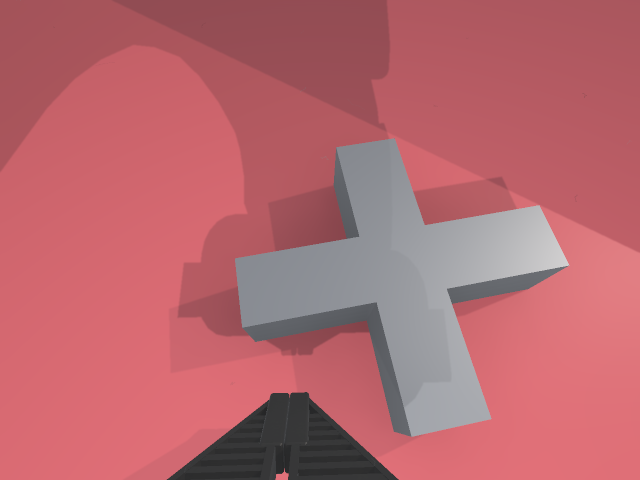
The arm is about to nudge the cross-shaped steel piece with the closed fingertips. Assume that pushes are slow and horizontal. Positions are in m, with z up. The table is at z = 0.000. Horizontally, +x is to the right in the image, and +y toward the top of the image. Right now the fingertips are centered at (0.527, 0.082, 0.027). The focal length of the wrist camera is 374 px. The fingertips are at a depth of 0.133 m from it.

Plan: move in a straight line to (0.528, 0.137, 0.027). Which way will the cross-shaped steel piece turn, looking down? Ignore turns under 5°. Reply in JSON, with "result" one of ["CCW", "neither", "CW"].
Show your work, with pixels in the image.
The push goes from (290, 404) to (297, 259).
In the image, it goes mostly up.
The center of mass is at (394, 275). Projected to the push's height, it's at (399, 266).
The push's line passes left of the center of mass.
Pushing up, left of the center of mass, turns it clockwise.
Answer: {"result": "CW"}

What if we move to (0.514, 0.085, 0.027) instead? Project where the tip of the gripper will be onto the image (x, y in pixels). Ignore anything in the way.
(253, 395)
